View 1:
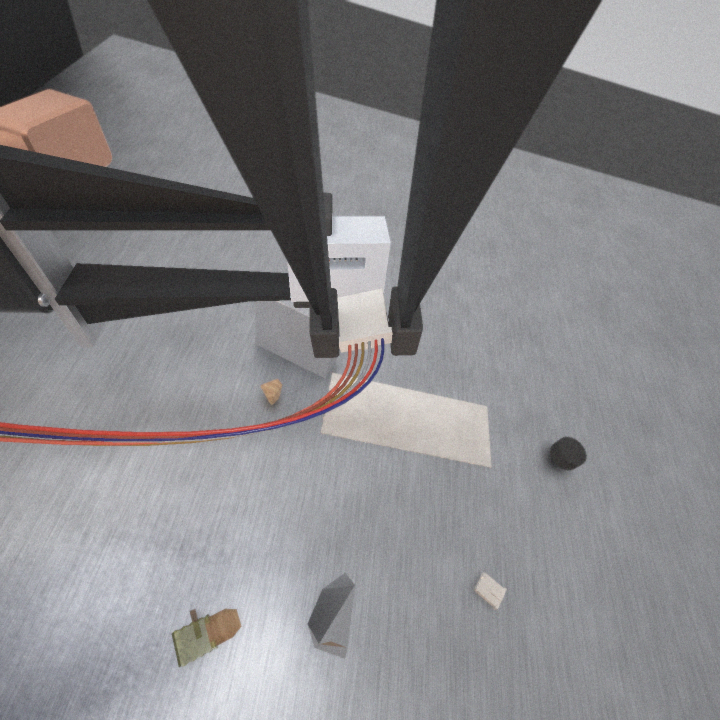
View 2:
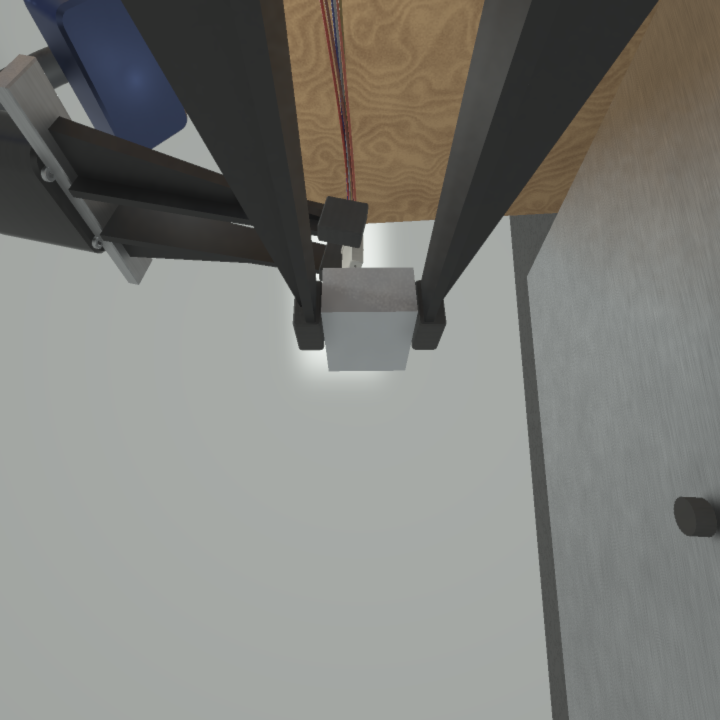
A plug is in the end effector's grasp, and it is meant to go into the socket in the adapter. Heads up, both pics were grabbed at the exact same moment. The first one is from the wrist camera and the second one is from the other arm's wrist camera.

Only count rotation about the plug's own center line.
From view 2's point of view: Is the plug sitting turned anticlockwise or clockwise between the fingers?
Clockwise
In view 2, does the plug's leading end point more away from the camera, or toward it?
Toward
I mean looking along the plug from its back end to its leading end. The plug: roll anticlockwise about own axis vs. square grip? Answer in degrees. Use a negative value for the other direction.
12
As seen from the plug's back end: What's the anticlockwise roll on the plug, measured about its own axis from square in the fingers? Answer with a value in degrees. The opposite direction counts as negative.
12
